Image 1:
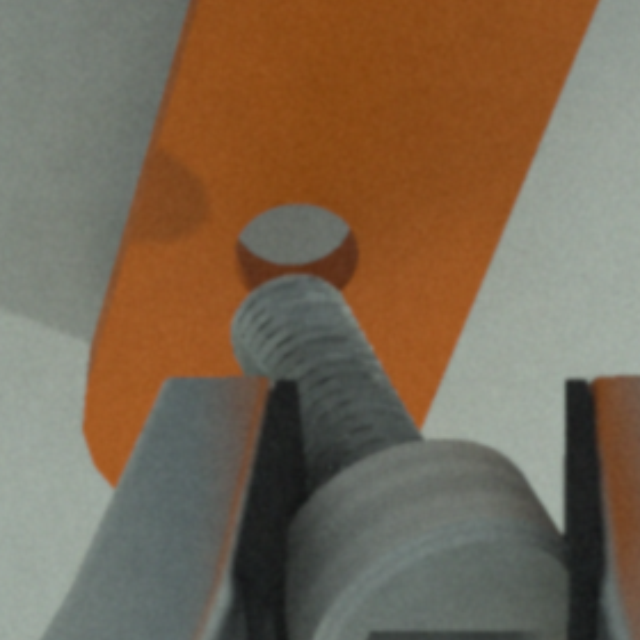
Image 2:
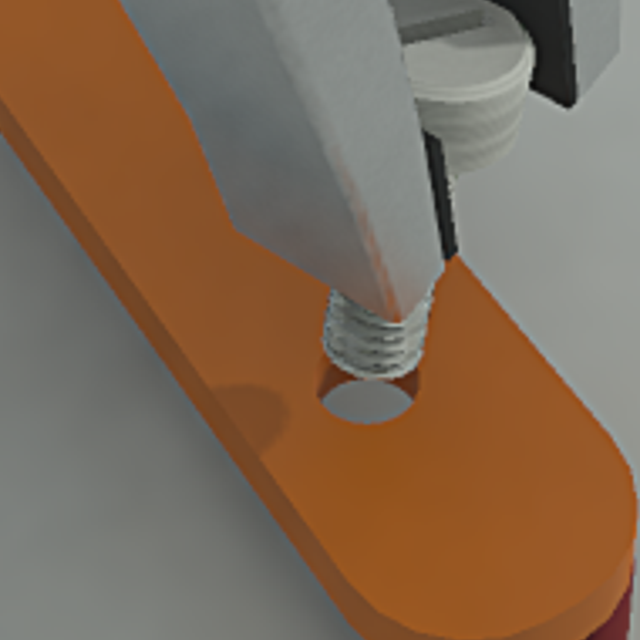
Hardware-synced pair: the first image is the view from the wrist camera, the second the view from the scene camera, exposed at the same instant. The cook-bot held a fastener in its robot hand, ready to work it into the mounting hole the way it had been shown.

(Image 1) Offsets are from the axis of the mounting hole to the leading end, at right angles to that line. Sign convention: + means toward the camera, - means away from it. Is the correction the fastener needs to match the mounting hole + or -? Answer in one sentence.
The correction is +.
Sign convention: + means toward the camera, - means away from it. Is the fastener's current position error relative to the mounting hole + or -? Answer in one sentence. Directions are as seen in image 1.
The error is -.
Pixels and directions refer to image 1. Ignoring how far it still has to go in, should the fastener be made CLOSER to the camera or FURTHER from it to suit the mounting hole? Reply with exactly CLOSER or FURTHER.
CLOSER
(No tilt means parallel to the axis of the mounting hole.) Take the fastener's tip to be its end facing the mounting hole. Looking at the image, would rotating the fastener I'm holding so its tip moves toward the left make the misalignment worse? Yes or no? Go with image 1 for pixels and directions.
Yes
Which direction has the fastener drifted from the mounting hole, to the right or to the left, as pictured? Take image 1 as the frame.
It has drifted to the left.
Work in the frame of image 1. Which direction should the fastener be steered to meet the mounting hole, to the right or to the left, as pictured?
It should be steered to the right.
